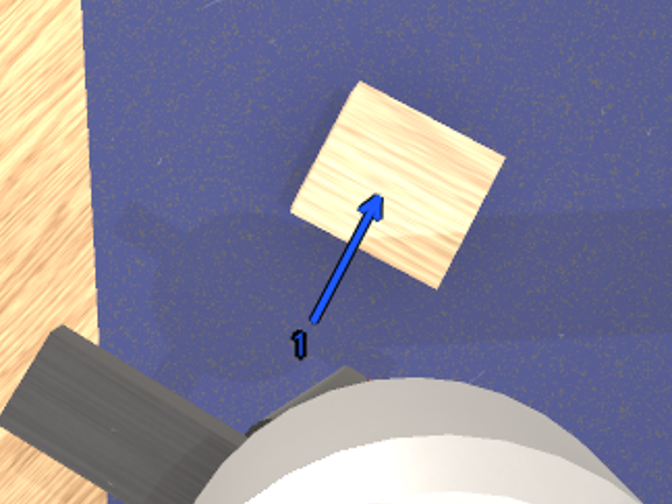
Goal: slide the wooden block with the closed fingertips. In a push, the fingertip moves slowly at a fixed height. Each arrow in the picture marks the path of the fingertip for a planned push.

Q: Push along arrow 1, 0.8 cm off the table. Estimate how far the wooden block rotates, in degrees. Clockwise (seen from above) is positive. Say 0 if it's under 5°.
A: 0
